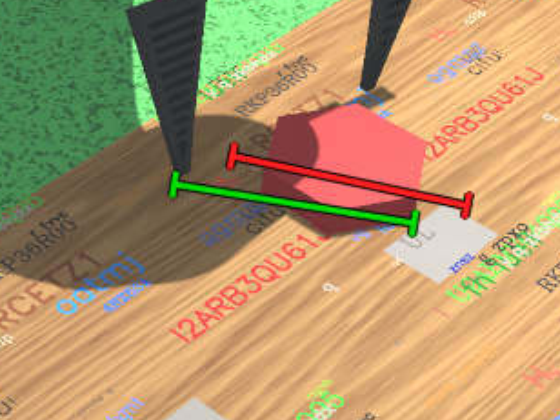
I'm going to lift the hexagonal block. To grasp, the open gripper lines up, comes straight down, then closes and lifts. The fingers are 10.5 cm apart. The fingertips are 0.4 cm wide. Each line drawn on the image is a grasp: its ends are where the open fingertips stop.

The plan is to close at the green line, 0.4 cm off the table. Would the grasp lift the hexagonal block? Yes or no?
No
